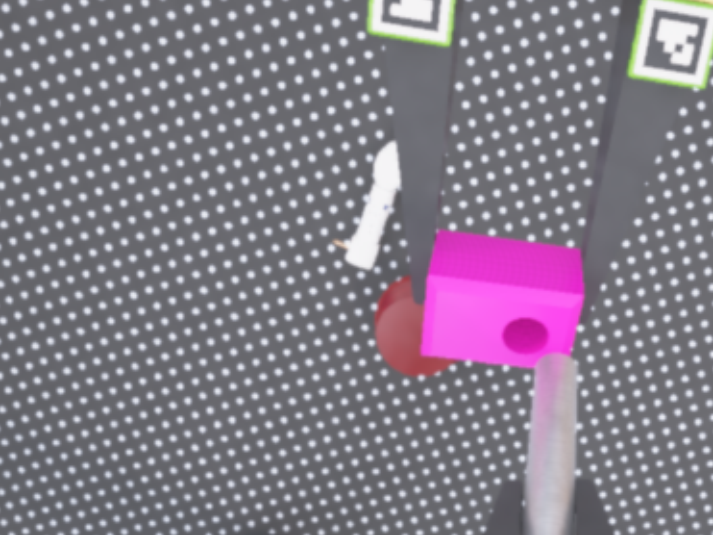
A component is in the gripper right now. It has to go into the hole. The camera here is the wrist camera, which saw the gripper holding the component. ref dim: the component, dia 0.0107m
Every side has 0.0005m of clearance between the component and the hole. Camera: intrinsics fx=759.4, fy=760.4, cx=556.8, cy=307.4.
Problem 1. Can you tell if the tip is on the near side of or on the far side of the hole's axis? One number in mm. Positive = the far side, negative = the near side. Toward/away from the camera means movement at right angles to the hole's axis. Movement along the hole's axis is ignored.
10
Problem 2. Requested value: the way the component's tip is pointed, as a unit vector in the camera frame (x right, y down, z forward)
[0.04, -0.61, 0.79]
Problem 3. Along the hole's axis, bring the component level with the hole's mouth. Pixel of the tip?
(556, 367)
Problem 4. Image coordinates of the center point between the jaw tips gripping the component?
(548, 486)
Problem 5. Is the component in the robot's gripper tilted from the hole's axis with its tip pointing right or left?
right
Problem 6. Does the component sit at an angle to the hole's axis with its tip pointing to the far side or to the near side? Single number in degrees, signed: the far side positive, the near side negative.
-1.5
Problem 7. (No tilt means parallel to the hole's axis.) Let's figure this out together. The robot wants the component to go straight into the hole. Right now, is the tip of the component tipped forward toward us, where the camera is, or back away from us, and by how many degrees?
Forward toward us, 1.5 degrees.
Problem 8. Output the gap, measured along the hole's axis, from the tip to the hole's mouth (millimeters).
1 mm
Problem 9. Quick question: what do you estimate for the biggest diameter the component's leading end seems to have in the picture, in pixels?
42 px
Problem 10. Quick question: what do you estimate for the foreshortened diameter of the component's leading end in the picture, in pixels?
31 px
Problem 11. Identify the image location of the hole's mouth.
(525, 336)
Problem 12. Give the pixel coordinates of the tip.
(556, 369)
